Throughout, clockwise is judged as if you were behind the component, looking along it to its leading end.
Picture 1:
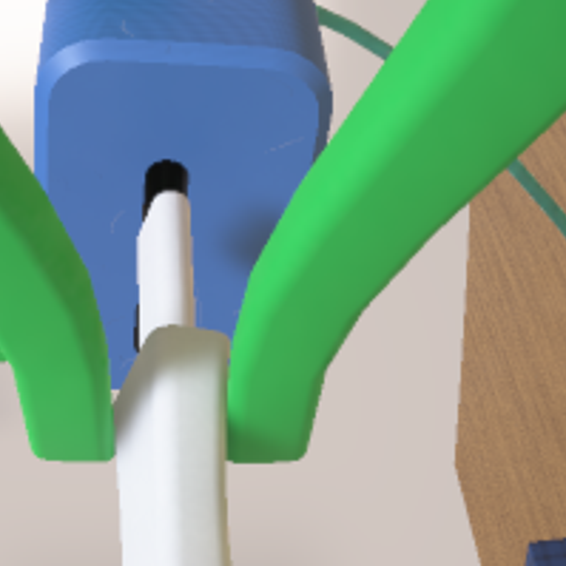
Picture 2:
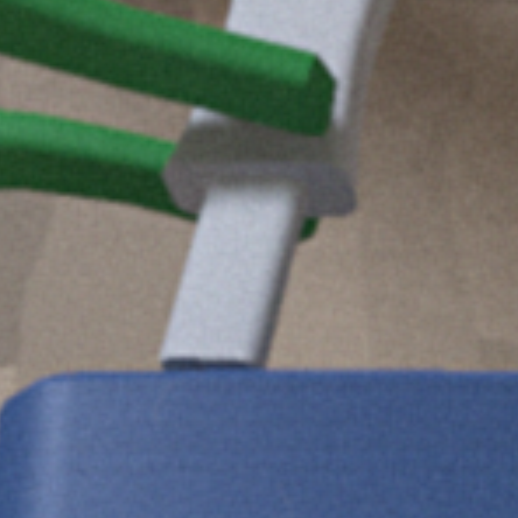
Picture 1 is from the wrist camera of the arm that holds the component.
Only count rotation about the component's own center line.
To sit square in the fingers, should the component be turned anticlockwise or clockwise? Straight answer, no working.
anticlockwise
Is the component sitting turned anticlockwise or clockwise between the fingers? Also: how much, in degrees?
16 degrees clockwise
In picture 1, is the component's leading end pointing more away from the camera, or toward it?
away
